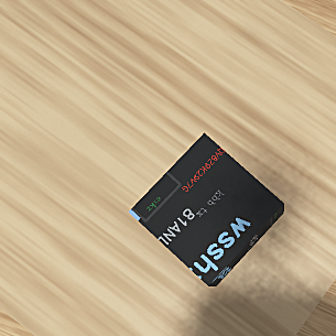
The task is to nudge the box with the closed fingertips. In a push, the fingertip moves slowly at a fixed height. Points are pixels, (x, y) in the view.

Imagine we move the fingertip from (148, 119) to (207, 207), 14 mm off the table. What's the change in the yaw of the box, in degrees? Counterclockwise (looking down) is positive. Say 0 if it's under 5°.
0

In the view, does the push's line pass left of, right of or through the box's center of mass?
Through it

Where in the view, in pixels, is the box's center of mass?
(210, 212)
